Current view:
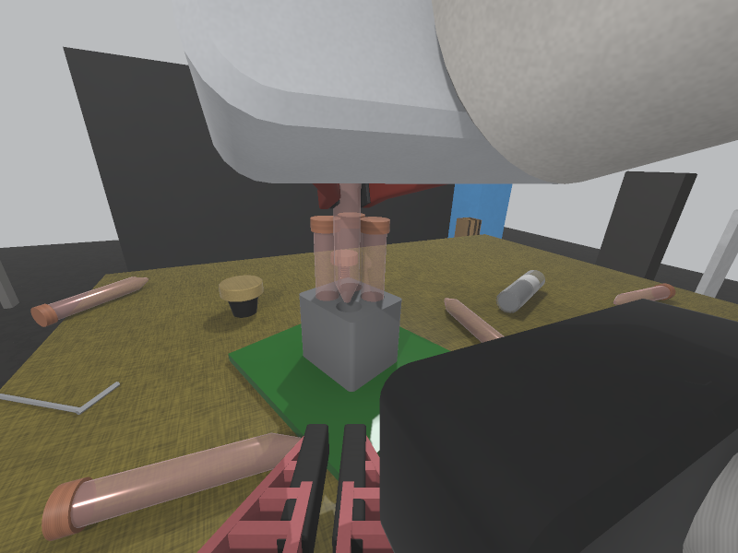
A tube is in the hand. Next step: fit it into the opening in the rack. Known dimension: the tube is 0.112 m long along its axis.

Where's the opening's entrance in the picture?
(348, 306)
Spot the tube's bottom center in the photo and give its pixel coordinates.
(346, 301)
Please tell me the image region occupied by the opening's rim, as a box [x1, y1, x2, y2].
[335, 300, 361, 312]
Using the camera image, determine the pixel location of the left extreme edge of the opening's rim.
(335, 306)
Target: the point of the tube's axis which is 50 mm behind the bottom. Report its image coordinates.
(346, 236)
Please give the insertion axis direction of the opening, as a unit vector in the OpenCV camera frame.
[-0.03, 0.93, 0.36]
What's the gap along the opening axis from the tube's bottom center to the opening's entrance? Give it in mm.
2 mm
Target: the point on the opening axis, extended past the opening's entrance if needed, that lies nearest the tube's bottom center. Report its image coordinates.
(348, 304)
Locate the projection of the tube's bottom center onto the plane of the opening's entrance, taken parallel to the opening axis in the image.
(346, 303)
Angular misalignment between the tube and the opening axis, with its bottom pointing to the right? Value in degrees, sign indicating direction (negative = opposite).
0
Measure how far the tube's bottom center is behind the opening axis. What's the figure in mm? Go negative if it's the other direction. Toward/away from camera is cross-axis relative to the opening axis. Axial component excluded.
+5
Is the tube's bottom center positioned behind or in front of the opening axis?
Behind
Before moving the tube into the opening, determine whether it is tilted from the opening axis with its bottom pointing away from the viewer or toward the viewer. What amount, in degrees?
0°
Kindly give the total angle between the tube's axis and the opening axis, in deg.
0°
